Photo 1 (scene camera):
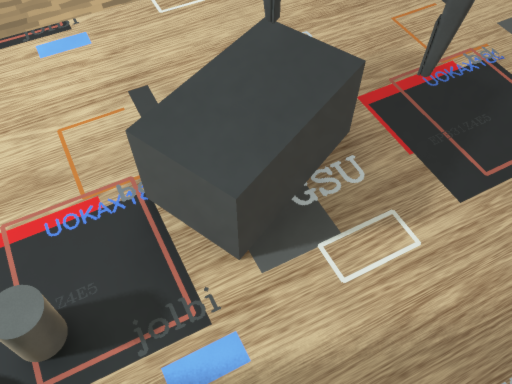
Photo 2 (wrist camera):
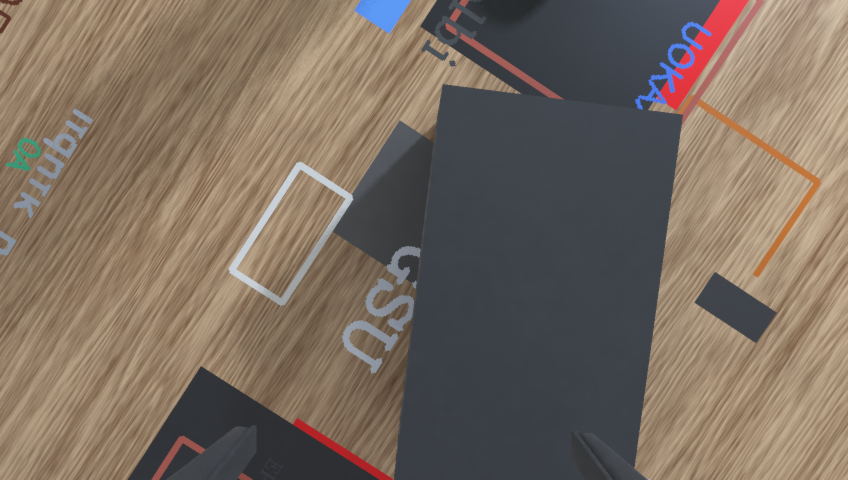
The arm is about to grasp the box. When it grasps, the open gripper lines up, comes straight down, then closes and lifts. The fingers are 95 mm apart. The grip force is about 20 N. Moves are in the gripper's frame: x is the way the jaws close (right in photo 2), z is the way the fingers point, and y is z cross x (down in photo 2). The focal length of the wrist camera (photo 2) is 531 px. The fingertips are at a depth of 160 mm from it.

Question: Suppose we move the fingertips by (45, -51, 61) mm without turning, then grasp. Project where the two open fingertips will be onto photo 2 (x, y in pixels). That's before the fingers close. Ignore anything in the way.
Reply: (412, 258) and (641, 263)

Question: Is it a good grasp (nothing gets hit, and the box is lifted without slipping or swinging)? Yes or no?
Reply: Yes

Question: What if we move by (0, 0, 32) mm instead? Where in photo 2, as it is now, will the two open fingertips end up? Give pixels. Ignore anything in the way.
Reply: (284, 402) and (545, 407)

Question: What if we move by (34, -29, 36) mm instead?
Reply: (379, 321) and (636, 326)

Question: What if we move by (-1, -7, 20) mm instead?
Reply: (273, 395) and (553, 400)

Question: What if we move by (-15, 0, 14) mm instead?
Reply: (223, 420) and (513, 425)

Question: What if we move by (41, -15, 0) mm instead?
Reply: (392, 392) and (705, 398)
